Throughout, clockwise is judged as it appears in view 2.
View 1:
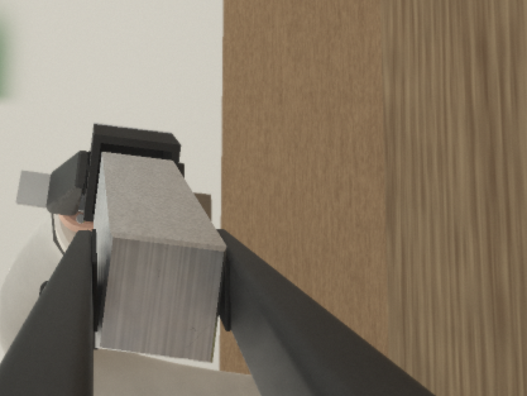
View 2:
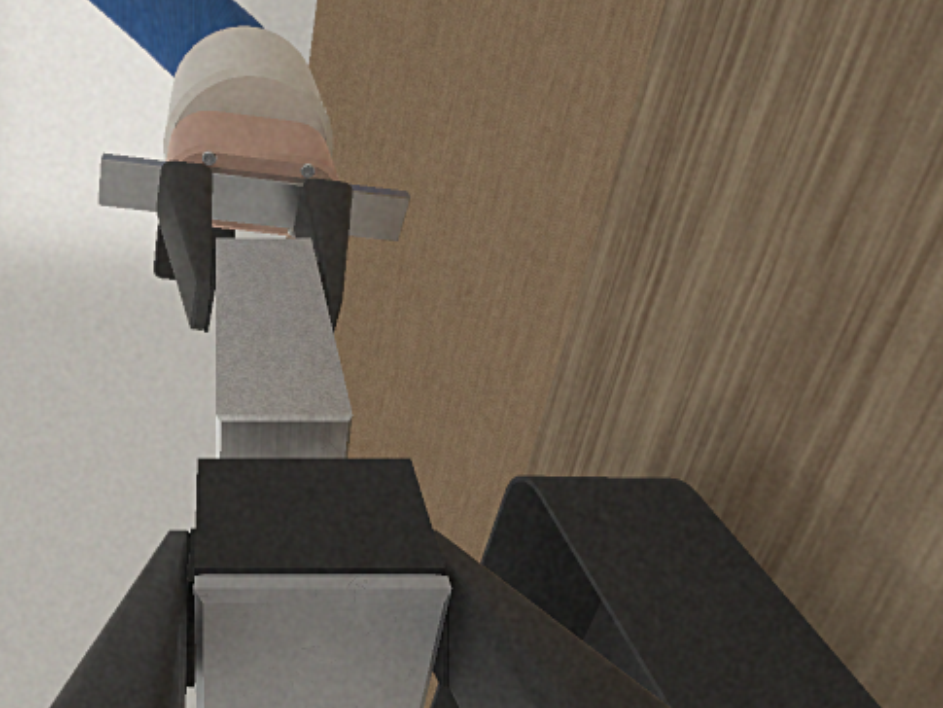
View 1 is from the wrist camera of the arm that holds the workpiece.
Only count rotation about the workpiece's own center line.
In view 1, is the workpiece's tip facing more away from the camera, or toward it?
Away
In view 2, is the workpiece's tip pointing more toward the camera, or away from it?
Toward
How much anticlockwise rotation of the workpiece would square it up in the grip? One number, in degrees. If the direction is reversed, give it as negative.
-7.8
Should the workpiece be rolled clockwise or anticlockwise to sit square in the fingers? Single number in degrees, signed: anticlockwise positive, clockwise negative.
-7.8
